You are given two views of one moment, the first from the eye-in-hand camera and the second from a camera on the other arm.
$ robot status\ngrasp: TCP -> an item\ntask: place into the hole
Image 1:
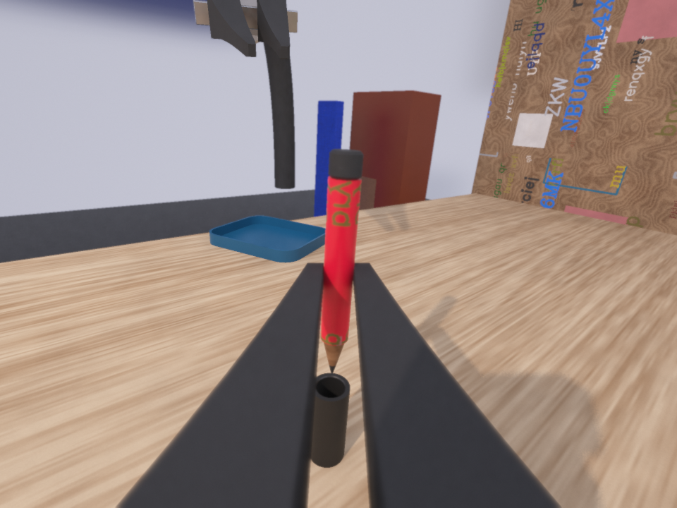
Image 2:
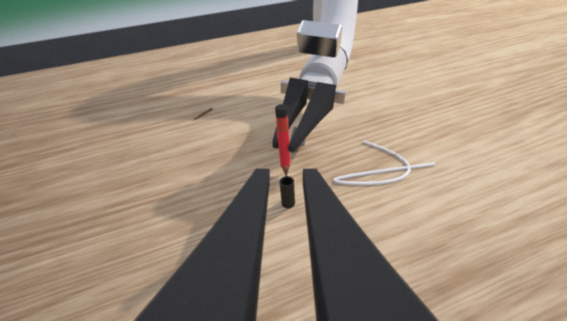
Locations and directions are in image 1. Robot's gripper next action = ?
It's lined up and straight, so guide it straight in.

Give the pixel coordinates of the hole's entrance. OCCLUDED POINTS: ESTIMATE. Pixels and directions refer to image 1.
(330, 386)

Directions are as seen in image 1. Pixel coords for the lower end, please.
(332, 372)

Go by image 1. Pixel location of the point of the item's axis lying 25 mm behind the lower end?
(335, 322)

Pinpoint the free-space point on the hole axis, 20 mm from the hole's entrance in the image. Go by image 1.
(333, 348)

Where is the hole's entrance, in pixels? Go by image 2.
(286, 181)

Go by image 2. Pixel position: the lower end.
(286, 176)

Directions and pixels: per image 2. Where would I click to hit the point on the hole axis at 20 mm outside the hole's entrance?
(285, 168)

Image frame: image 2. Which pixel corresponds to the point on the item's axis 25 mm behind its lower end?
(285, 160)

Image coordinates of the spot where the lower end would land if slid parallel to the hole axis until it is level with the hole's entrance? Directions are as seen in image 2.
(286, 181)

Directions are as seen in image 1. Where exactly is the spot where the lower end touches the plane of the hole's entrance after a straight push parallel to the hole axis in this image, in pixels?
(331, 386)
